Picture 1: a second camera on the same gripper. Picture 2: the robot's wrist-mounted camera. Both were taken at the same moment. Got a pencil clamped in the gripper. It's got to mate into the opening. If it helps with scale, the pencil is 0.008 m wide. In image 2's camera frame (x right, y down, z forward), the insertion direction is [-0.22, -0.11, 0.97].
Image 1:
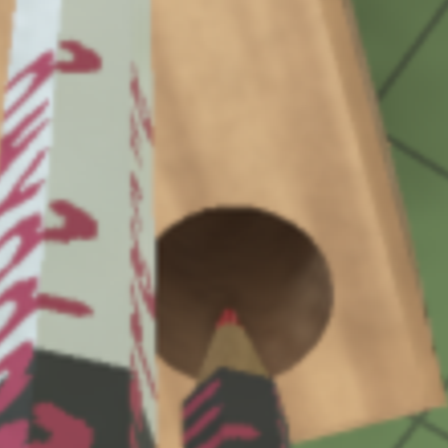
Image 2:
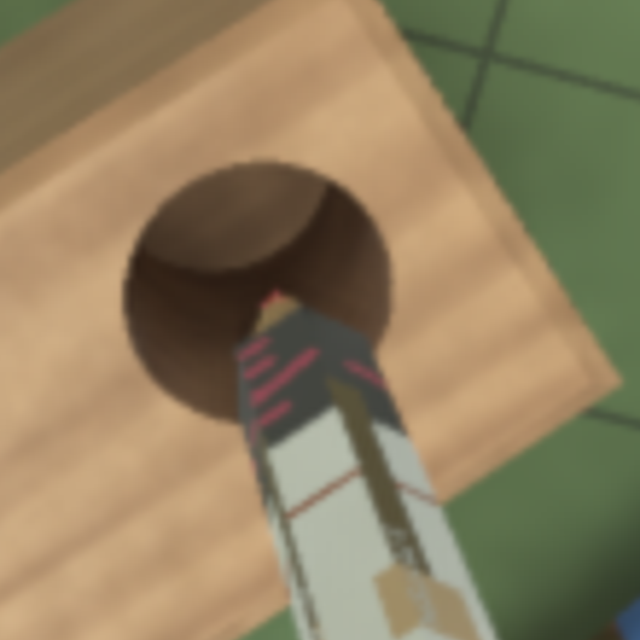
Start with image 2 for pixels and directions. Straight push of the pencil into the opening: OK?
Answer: Yes. It's lined up and straight, so slide it straight in.
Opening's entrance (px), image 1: [233, 297]
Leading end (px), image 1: [228, 314]
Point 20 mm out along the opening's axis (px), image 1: [242, 423]
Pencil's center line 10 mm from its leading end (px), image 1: [232, 376]
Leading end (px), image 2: [276, 301]
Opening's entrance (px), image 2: [259, 293]
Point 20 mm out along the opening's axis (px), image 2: [291, 392]
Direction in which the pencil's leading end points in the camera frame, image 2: [-0.22, -0.11, 0.97]
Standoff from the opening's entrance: 1.3 mm
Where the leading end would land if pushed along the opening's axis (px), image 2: [274, 295]
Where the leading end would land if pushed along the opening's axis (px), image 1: [228, 306]
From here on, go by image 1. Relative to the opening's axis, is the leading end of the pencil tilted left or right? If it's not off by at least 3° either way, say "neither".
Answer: neither
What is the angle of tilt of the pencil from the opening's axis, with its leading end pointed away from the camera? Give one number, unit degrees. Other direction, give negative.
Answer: 0
